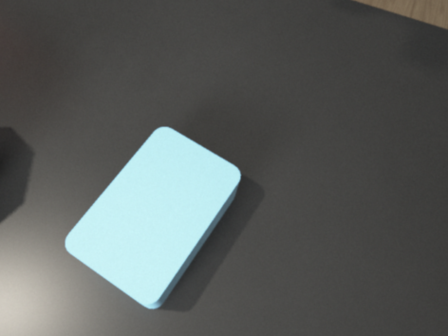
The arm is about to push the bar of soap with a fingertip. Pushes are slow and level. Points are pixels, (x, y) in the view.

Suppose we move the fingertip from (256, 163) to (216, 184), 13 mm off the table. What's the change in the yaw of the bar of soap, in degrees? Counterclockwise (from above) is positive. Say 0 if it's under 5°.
0
